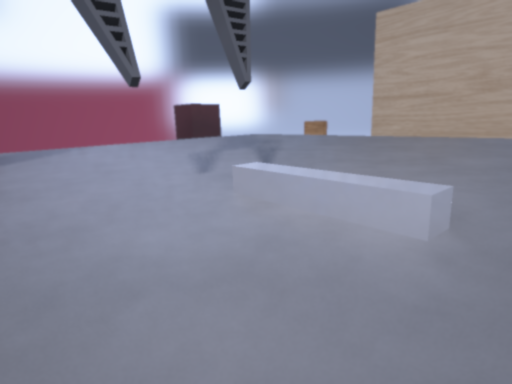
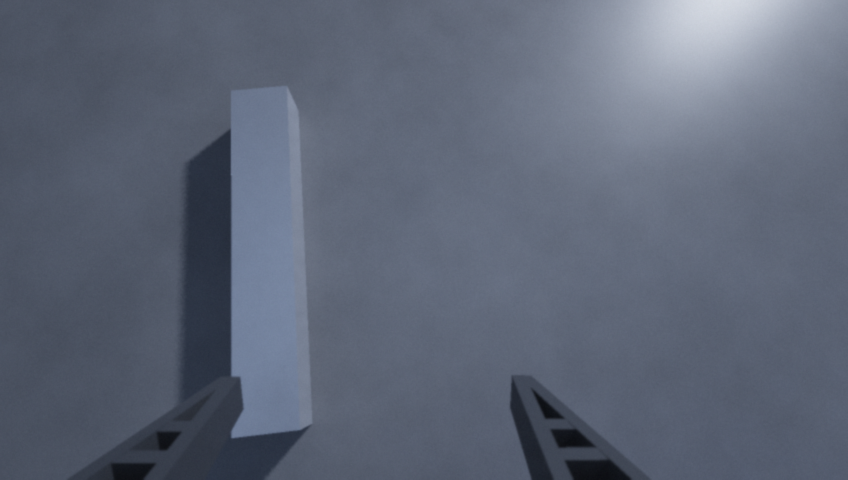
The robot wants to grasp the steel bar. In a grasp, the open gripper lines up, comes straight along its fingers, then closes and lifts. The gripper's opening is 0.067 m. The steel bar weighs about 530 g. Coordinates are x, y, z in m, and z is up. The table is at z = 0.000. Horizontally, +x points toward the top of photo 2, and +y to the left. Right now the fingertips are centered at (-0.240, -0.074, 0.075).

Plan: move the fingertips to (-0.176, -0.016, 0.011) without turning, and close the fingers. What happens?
It's held firmly, and lifts cleanly.

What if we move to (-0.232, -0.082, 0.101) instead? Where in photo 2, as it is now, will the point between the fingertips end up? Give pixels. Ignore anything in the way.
(410, 357)

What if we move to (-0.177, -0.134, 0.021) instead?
(543, 221)

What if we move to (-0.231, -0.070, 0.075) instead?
(361, 357)
